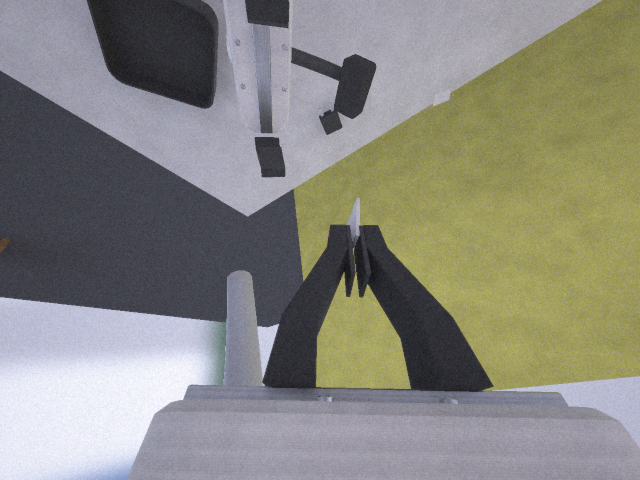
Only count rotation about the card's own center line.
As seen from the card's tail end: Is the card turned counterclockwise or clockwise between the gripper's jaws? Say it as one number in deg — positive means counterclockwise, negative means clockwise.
-7.9
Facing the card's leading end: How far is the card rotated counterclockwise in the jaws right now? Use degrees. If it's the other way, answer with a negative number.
7.9
